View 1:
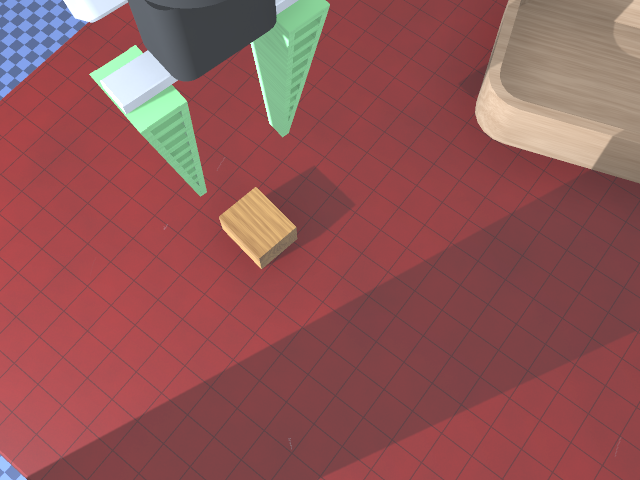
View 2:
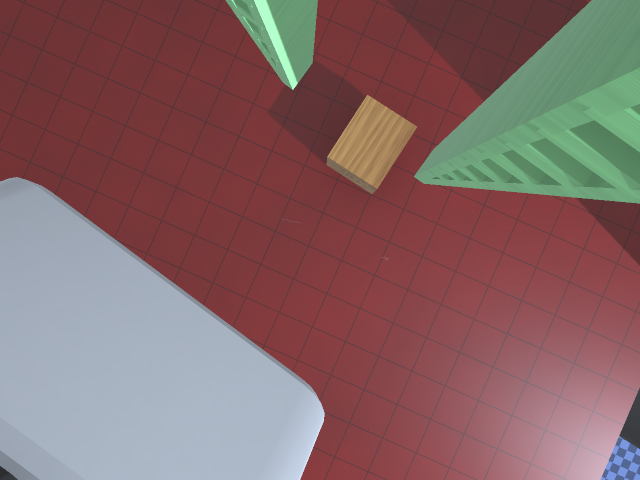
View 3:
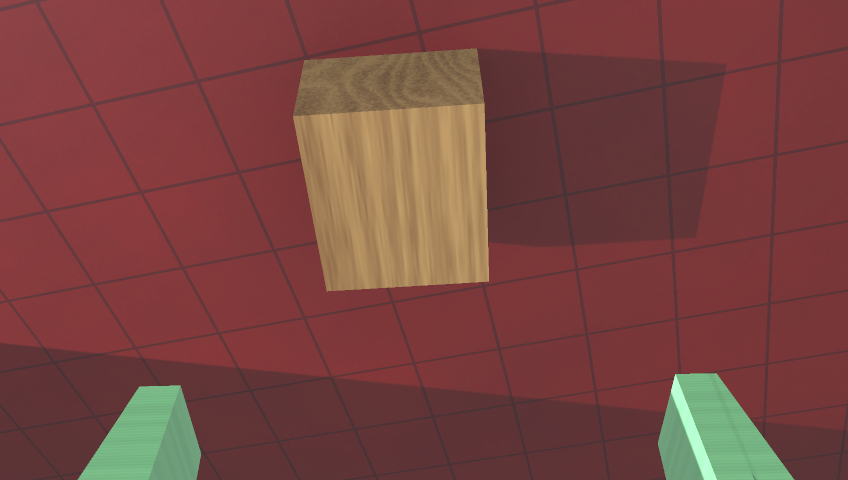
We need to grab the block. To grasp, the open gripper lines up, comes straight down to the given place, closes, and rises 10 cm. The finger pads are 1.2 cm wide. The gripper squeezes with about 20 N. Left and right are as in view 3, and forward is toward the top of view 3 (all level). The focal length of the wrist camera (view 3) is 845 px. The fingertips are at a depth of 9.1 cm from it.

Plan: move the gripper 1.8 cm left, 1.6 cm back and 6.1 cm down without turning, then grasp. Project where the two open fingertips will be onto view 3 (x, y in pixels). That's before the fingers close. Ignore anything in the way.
(171, 201) and (462, 195)

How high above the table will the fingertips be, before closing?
1.3 cm

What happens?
A finger hits the block on the way in.
